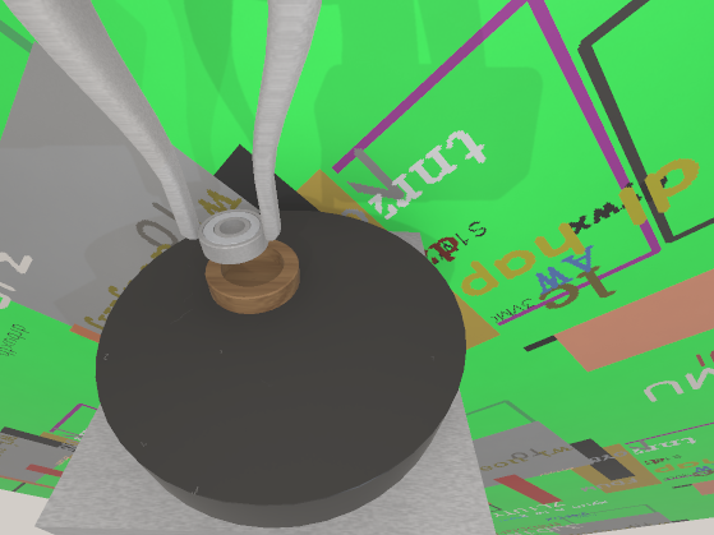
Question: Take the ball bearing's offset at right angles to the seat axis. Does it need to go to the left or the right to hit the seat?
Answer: right
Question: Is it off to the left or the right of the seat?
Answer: left
